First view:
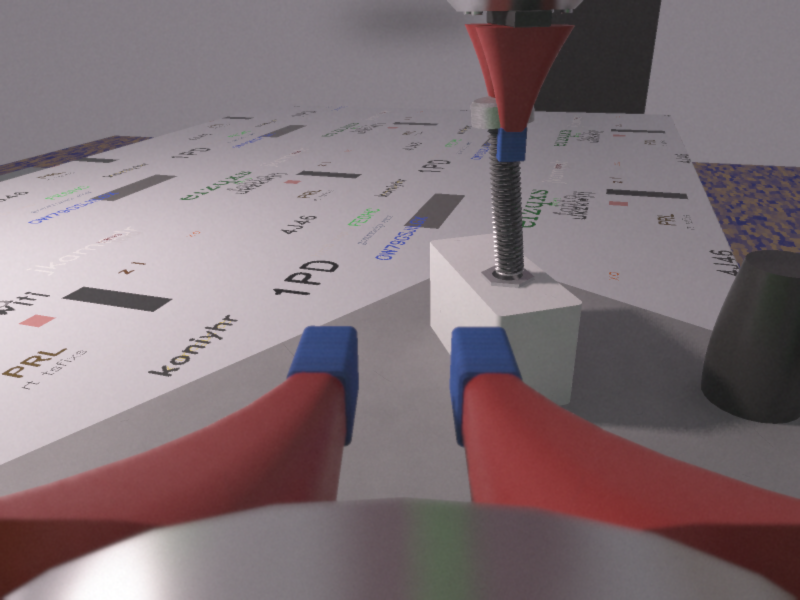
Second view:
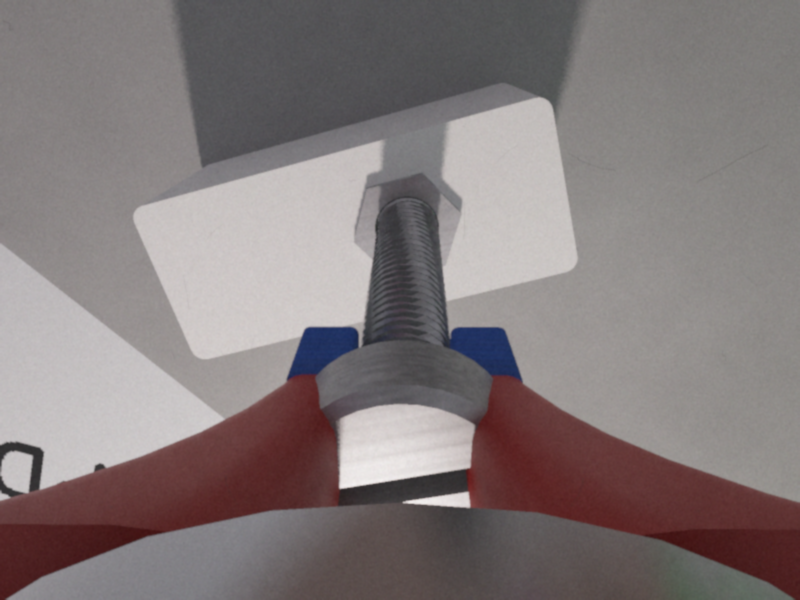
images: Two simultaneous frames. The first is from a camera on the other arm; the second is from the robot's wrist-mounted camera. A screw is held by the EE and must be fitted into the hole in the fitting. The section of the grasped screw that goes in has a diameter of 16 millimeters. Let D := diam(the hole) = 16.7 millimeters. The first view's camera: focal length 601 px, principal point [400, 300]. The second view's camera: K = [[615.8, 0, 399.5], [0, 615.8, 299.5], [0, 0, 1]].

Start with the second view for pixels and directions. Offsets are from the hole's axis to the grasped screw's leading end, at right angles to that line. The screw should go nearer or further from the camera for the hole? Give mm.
Further, 1 mm.
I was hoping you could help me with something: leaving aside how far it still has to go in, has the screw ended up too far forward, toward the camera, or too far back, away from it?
forward
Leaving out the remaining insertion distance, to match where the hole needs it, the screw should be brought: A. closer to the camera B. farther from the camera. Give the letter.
B
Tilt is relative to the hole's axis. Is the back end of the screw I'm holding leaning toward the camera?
No.
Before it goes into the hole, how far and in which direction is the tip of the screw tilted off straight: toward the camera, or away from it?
6° toward the camera
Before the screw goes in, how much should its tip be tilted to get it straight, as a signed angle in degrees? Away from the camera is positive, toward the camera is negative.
+6°
